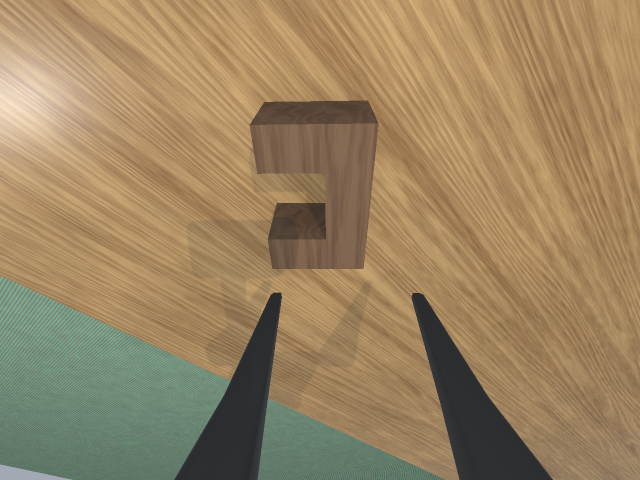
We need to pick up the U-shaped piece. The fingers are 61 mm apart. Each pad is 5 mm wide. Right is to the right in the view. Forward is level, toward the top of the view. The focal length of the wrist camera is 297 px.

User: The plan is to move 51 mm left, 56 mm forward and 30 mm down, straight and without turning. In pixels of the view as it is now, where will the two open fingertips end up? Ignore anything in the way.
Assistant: (162, 155) and (302, 155)

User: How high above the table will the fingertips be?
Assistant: 16 mm

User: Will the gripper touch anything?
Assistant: Yes.

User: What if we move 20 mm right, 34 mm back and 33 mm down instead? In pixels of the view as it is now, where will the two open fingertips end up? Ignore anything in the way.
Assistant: (324, 292) and (421, 292)

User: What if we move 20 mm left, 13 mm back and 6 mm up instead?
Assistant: (241, 322) and (368, 323)

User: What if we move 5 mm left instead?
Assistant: (270, 295) and (400, 295)
